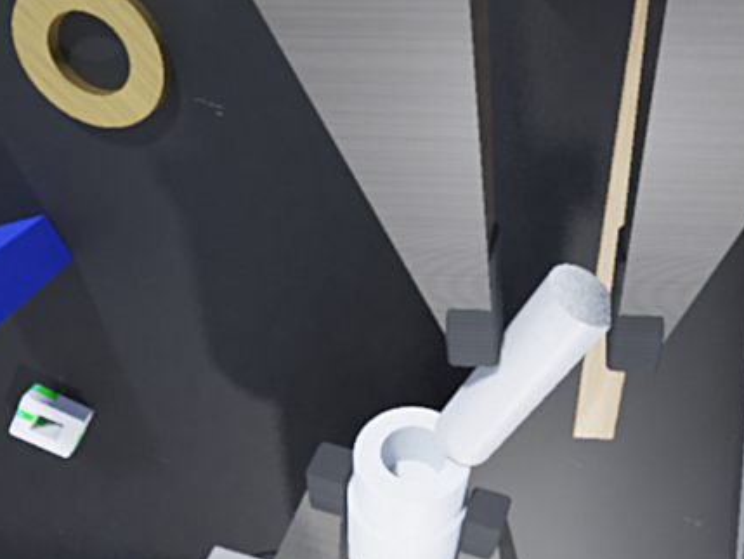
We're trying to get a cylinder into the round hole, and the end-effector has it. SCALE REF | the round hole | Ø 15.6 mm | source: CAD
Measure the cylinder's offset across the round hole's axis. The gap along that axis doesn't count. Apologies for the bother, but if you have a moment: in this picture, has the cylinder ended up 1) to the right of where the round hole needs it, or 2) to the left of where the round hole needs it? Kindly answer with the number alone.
1

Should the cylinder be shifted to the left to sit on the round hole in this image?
Yes

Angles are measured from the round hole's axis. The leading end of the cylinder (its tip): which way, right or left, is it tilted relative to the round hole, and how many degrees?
Left, 19°

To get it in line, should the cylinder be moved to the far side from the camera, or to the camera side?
To the camera side, 4.2 mm.

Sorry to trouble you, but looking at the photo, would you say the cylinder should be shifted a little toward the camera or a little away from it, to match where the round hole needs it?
toward
